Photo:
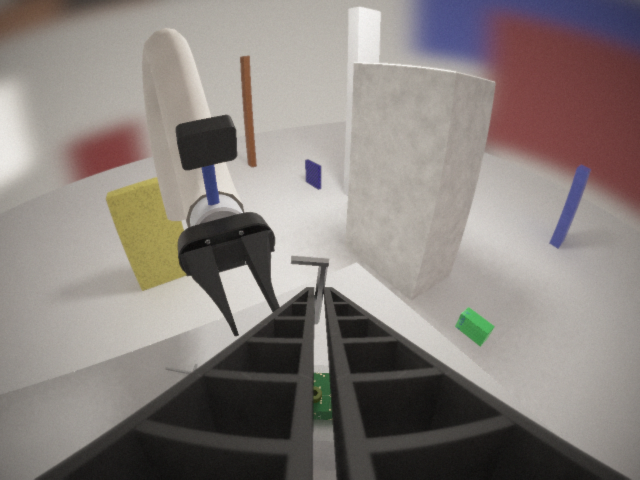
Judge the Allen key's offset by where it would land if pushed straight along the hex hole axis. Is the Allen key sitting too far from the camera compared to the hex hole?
Yes
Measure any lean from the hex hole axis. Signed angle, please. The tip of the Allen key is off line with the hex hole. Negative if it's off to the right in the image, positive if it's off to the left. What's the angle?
5.3°
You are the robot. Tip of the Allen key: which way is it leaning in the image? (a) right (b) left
b
